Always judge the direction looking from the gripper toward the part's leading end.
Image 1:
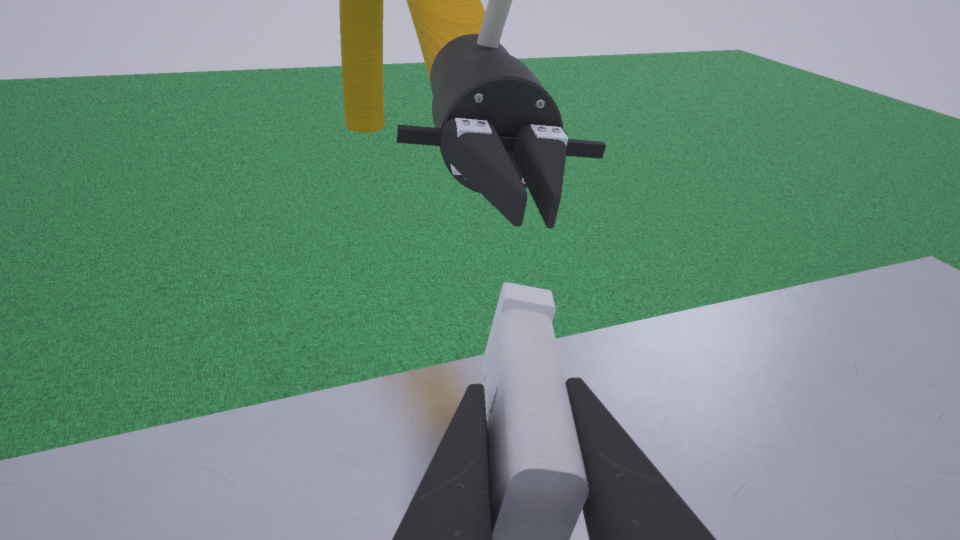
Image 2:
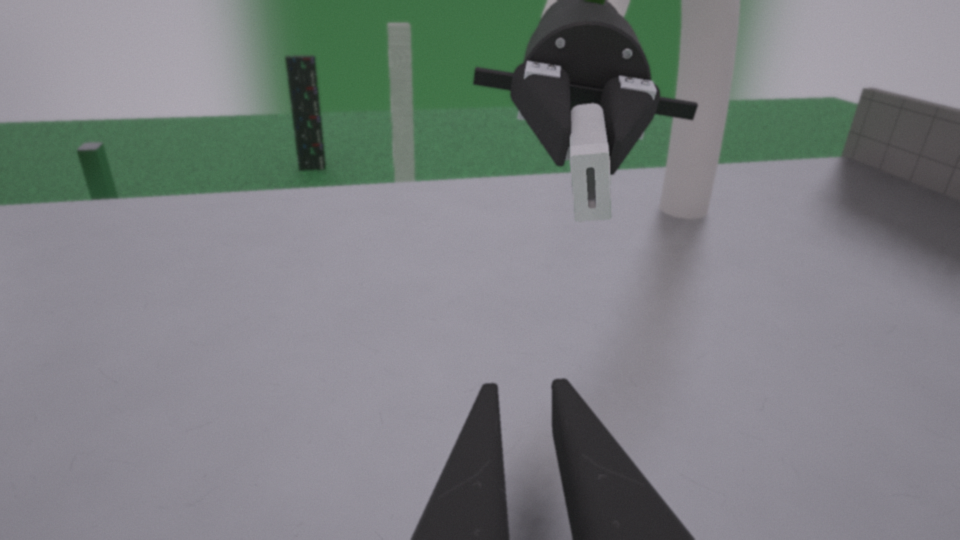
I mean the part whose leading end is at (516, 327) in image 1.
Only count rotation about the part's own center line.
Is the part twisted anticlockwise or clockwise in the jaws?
clockwise
